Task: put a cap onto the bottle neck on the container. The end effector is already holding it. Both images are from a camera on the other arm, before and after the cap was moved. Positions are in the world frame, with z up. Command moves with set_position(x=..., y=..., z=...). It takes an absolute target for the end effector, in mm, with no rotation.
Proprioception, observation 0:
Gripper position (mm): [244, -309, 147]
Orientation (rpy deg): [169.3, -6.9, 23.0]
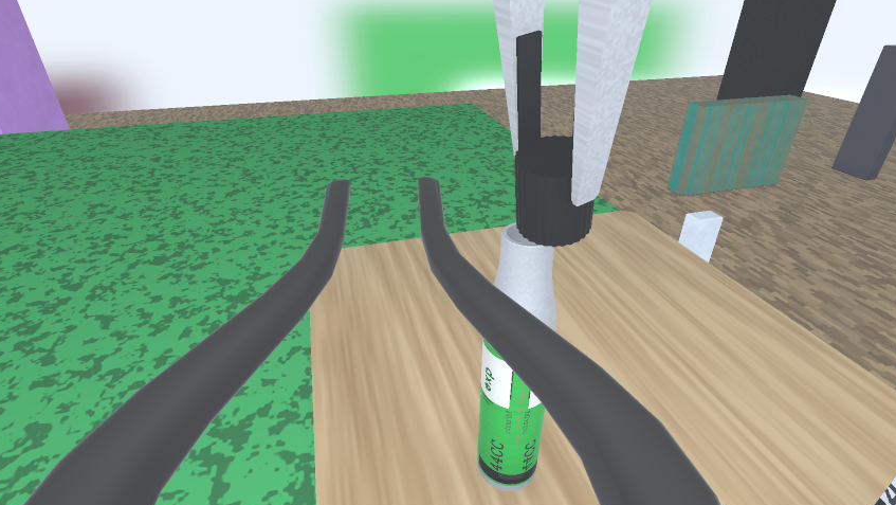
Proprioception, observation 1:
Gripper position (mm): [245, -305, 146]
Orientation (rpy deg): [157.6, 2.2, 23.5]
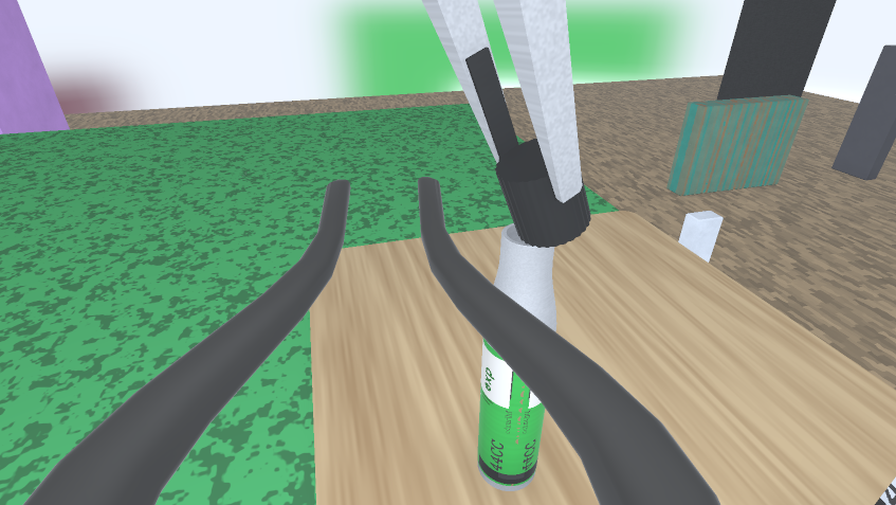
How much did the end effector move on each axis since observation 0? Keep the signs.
[1, 4, -1]

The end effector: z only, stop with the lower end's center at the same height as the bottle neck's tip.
set_position(x=245, y=-305, z=140)
